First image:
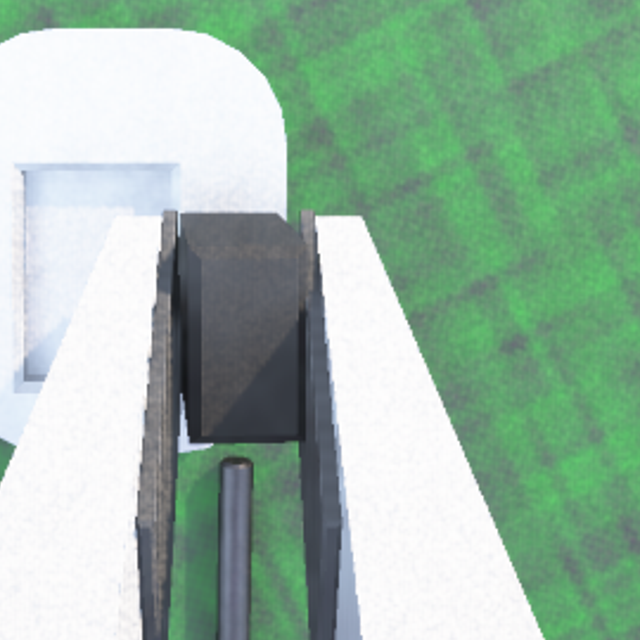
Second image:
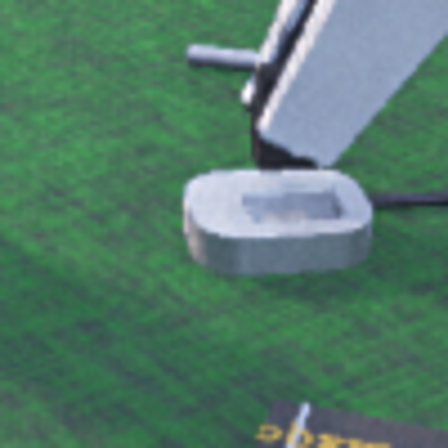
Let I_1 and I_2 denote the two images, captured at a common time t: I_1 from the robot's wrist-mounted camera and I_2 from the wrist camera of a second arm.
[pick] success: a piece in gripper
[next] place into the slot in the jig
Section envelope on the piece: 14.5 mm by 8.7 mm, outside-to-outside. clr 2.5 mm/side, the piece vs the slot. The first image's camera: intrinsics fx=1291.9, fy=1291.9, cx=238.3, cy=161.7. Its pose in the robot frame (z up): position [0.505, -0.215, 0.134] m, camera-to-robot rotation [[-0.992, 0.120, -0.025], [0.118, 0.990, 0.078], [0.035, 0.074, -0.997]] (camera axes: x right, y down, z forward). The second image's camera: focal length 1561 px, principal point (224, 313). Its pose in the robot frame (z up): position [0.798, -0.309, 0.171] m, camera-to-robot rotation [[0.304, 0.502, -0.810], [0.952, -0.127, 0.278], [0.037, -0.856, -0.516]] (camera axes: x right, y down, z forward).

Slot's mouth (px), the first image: (97, 278)
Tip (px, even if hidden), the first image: (227, 292)
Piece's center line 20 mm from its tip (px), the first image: (246, 340)
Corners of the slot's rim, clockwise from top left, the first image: (20, 171), (171, 171), (172, 383), (22, 384)
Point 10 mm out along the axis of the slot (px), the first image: (88, 297)
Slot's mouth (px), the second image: (293, 204)
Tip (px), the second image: (285, 164)
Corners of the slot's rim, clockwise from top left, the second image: (243, 192), (329, 187), (345, 216), (256, 221)
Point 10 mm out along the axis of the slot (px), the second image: (296, 162)
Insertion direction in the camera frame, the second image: [-0.04, 0.86, 0.52]
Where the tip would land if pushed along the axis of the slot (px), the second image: (284, 179)
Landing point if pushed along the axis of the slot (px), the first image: (226, 285)

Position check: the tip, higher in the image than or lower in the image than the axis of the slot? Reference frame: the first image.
Lower

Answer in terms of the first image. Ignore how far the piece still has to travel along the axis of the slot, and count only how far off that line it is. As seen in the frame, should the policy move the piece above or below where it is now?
Above

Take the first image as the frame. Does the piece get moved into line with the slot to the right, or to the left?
left

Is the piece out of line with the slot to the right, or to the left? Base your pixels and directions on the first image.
right

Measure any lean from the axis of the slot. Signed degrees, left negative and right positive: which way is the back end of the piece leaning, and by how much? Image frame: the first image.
+3°

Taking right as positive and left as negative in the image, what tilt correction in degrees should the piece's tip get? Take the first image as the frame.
3°
